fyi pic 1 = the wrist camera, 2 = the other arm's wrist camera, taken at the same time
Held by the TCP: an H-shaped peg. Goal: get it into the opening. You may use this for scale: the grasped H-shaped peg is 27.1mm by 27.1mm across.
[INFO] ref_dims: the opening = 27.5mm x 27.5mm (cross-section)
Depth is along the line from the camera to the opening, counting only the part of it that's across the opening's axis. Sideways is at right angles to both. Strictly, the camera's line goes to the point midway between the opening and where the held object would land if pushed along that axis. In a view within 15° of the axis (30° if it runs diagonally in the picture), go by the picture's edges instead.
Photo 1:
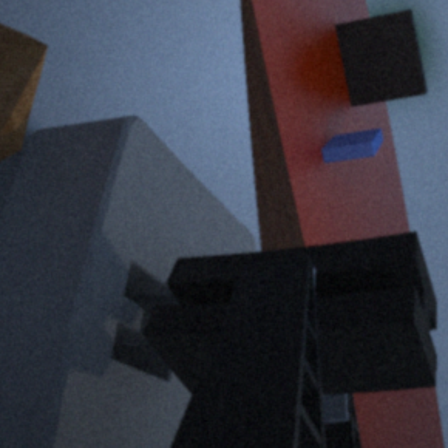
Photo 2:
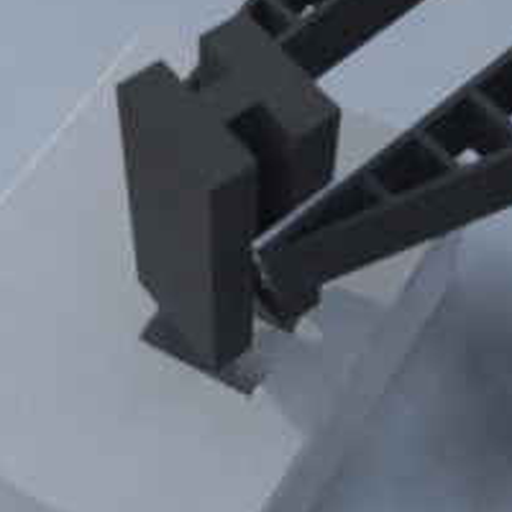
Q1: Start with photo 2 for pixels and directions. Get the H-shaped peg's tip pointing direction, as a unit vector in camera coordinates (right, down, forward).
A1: [0.04, 0.47, 0.88]
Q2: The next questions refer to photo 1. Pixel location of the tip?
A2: (183, 326)
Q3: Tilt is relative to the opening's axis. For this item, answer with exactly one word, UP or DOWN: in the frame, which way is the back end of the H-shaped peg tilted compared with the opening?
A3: UP
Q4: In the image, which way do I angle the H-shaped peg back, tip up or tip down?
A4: Tip up
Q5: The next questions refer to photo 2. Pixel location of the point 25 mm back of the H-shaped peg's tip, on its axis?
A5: (227, 227)
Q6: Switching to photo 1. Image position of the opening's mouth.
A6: (150, 324)
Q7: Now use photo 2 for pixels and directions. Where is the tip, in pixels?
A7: (228, 292)
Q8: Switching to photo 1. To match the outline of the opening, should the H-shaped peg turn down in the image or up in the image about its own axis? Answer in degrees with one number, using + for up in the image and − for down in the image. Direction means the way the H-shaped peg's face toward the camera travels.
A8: -22
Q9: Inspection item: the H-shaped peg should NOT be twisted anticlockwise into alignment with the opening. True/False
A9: False
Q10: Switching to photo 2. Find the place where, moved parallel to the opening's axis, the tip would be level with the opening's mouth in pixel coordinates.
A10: (227, 319)
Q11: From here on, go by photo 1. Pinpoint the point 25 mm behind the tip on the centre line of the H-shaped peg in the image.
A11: (268, 324)
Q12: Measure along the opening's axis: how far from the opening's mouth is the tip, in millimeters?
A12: 11 mm
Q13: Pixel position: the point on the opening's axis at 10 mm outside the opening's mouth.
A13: (181, 326)
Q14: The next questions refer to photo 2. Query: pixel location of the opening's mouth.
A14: (227, 318)
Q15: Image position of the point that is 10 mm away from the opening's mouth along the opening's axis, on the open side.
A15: (227, 294)
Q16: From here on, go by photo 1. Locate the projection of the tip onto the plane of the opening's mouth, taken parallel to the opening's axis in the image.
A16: (150, 324)
